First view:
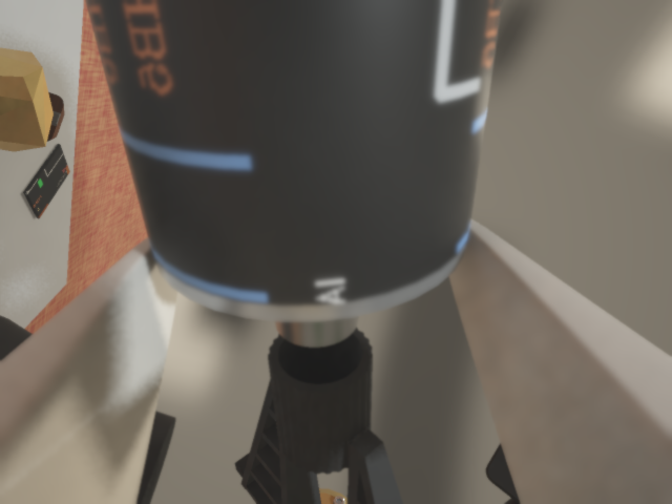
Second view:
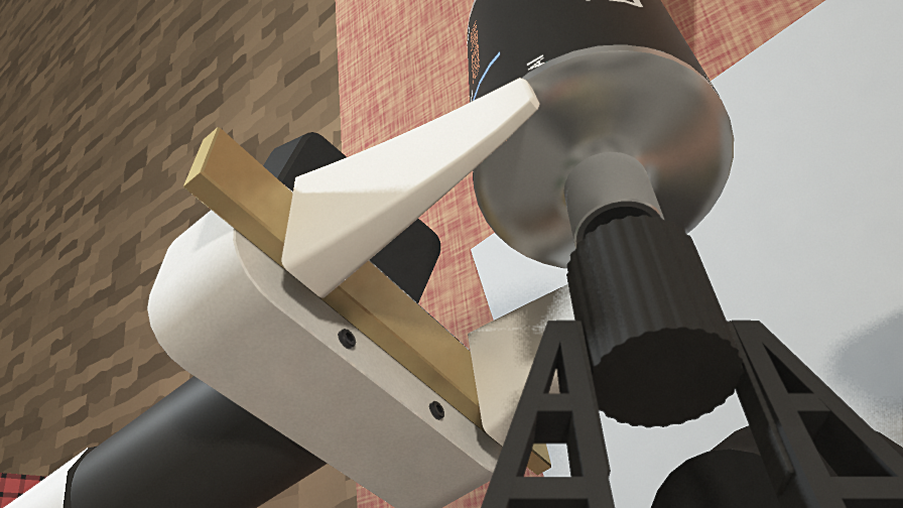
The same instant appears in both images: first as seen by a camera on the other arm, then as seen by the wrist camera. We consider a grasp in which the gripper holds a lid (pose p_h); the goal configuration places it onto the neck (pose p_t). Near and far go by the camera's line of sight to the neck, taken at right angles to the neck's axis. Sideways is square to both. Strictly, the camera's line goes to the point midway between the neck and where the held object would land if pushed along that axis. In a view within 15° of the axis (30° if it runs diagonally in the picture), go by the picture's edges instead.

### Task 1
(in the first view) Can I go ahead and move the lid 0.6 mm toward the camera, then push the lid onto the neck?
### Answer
Yes. It's already straight, so go ahead.
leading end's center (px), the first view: [320, 351]
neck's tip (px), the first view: [316, 319]
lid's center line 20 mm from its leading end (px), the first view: [323, 405]
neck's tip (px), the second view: [620, 236]
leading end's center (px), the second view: [631, 266]
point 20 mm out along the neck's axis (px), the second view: [638, 299]
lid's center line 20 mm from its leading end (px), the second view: [651, 337]
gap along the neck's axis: 10.9 mm
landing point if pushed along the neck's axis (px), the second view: [621, 234]
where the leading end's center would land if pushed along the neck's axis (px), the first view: [318, 317]
